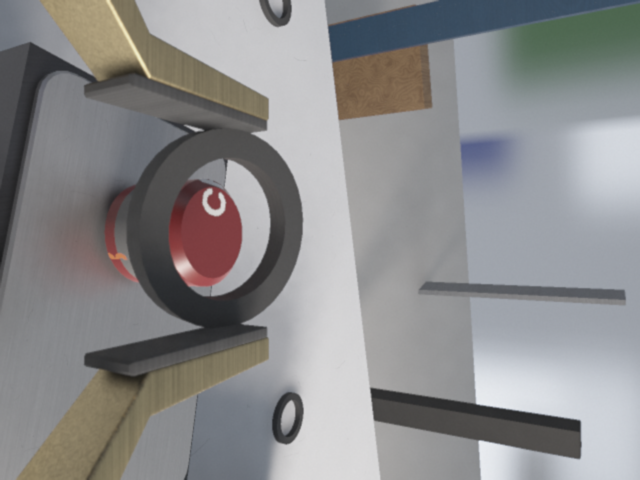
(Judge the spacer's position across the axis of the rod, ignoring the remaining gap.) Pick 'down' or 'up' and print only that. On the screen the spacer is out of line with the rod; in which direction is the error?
up
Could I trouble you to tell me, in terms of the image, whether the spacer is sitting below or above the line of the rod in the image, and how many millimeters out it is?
Above, 1 mm
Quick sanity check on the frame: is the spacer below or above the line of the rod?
Above
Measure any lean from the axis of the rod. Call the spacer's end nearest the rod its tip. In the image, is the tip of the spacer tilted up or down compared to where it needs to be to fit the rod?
up
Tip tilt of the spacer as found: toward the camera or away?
As found, the tip is tilted 14° away from the camera.
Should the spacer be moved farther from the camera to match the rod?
Yes
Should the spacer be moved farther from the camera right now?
Yes
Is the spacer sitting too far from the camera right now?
No
